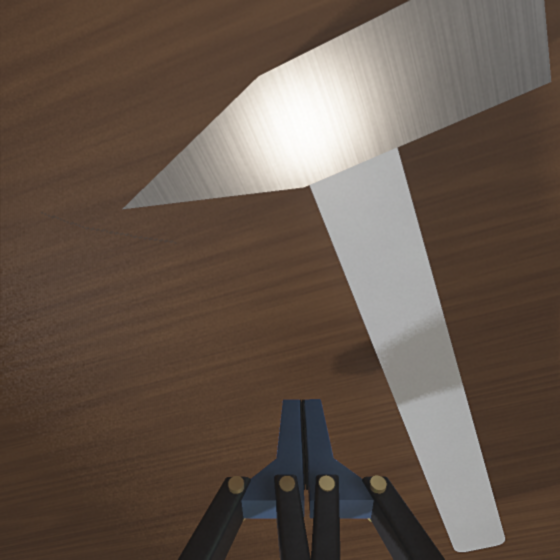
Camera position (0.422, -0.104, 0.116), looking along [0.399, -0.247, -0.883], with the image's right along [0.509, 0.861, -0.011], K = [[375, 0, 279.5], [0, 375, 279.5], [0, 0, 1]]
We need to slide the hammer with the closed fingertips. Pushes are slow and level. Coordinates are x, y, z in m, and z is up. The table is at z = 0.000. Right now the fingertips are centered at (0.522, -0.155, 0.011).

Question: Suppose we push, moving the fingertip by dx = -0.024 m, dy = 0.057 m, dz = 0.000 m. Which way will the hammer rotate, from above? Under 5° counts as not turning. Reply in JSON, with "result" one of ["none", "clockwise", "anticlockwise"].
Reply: {"result": "anticlockwise"}

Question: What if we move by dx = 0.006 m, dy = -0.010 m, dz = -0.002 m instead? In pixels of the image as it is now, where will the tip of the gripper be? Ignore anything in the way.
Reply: (288, 422)
